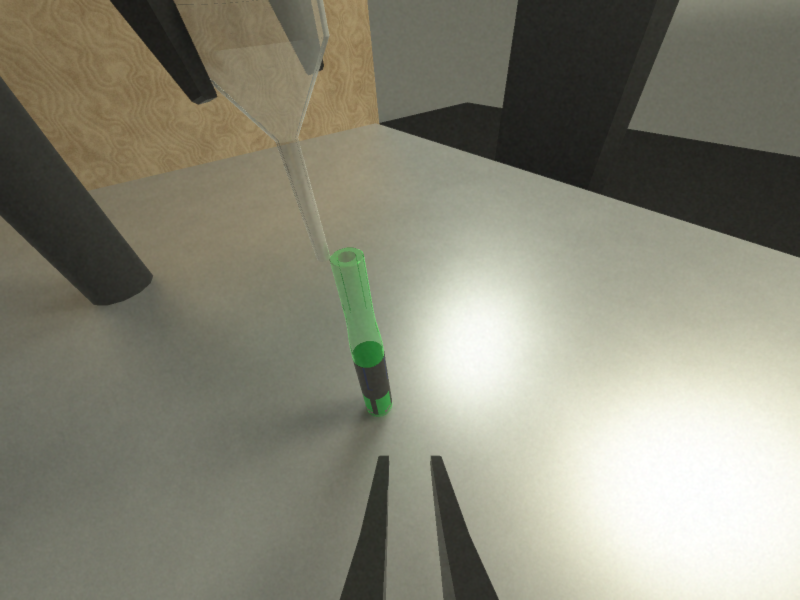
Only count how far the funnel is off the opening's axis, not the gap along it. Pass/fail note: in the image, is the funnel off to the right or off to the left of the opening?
Off to the left

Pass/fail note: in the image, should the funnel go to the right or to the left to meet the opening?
To the right

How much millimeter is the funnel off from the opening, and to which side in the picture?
9.9 mm to the left
